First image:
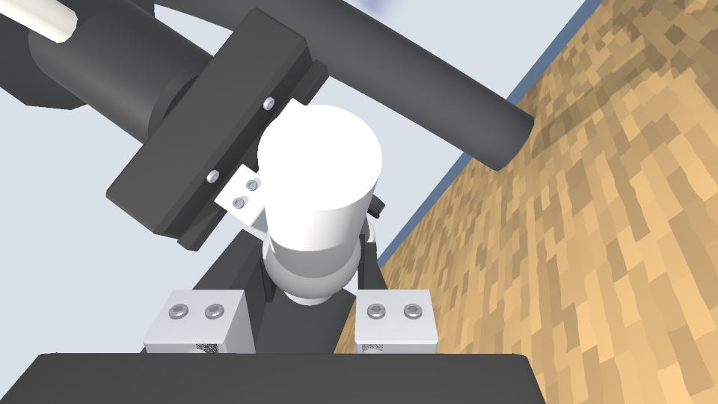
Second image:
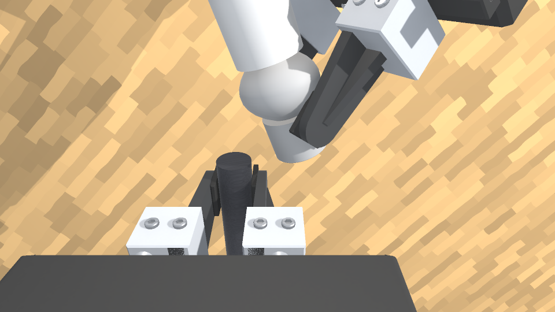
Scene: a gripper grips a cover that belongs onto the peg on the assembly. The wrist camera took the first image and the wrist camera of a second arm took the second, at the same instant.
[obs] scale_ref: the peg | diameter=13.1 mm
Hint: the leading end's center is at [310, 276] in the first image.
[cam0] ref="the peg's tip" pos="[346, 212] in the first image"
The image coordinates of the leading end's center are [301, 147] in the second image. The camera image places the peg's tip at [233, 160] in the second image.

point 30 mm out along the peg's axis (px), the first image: [338, 195]
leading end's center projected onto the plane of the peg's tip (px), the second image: [301, 156]
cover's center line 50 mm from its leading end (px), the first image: [315, 214]
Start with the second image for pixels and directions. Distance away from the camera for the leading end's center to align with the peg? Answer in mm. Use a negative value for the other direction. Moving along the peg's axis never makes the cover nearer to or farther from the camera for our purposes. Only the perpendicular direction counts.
-2.0
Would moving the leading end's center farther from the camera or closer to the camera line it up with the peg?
closer
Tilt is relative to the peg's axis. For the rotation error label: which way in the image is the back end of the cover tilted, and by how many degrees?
Left, 19°
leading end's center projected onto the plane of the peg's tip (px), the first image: [311, 276]
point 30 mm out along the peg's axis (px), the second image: [227, 82]
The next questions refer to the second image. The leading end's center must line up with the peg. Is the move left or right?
left
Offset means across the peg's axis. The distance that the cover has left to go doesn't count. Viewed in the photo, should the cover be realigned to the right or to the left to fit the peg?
Left
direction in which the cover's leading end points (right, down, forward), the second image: [0.32, 0.80, 0.50]
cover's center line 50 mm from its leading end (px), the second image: [253, 11]
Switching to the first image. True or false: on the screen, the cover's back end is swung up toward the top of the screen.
True
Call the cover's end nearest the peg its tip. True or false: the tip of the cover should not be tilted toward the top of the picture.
False
